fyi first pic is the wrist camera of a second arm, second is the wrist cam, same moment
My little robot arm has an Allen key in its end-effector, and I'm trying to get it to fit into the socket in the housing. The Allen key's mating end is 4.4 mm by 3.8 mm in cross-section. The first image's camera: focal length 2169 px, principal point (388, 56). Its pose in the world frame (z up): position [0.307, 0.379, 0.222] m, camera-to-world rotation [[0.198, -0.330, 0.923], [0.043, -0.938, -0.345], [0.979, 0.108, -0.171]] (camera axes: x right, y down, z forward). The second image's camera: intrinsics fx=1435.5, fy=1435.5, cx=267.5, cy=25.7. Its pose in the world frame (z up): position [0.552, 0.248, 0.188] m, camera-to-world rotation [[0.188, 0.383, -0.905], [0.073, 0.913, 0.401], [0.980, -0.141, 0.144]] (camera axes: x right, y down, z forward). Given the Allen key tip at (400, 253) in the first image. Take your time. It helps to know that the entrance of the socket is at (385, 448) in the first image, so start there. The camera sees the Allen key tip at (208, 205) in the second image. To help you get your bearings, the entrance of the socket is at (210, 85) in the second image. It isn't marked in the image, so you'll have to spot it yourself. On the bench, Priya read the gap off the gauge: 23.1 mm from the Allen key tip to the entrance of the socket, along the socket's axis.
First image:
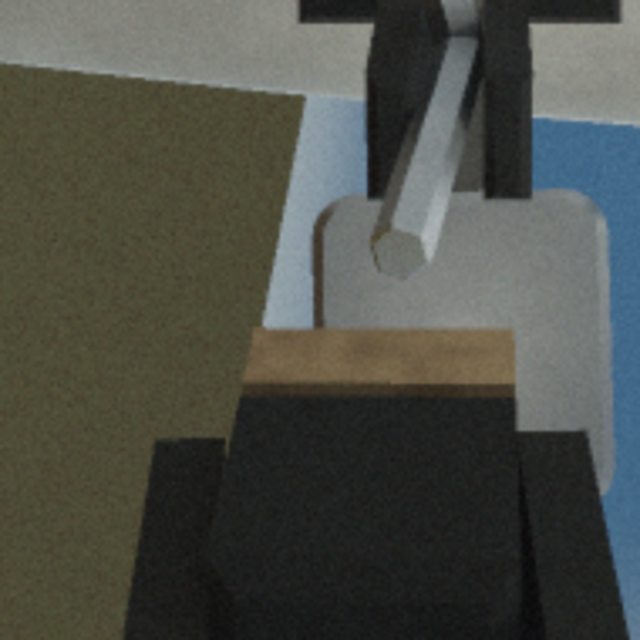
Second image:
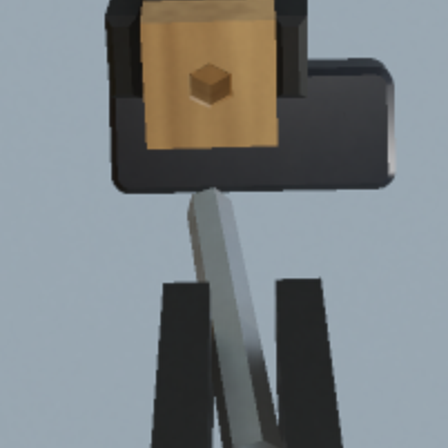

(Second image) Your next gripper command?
Swing the Allen key's rear end 6° to the left, pivoting on its tip. Roll it 15° anticlockwise, as seen from its rear end. Move the Allen key 1 mm toward the viewer. Then slide it straight in.
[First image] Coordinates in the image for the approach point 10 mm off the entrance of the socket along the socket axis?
(392, 363)
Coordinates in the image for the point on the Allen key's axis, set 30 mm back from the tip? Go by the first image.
(451, 84)
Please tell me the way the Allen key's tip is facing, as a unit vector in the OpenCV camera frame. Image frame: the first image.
[-0.14, 0.36, -0.92]
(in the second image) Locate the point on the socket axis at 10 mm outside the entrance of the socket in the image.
(209, 129)
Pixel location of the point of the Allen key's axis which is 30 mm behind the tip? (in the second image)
(246, 417)
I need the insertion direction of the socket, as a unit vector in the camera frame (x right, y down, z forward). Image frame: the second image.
[-0.03, -0.40, 0.92]
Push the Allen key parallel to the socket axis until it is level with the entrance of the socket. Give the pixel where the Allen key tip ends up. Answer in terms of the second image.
(210, 96)
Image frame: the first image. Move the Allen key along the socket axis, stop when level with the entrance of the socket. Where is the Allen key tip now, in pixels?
(385, 429)
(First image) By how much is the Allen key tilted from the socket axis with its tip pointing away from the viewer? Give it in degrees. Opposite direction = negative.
2
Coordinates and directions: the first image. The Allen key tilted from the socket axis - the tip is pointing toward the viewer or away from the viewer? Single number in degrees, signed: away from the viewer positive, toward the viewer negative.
2
